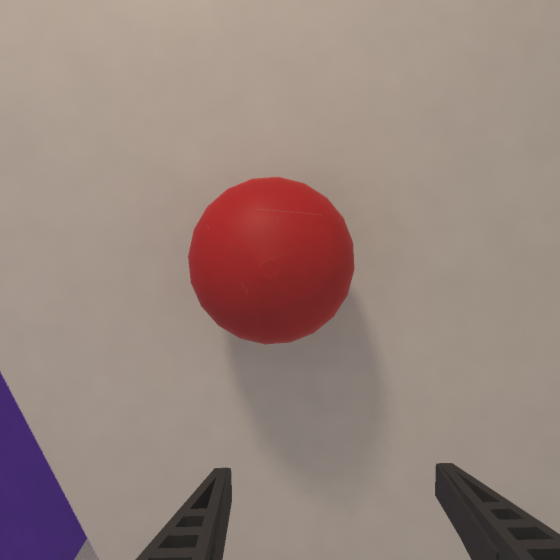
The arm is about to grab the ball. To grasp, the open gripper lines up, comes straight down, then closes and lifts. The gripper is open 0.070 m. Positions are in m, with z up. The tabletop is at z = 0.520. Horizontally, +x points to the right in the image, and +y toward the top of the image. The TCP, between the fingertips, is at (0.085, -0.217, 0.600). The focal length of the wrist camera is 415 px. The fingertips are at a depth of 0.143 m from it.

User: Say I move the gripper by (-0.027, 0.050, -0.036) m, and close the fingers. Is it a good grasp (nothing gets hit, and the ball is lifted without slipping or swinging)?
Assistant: No

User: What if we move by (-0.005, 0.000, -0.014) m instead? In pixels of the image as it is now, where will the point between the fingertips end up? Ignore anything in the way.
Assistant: (315, 458)

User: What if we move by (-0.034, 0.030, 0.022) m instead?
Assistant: (225, 432)
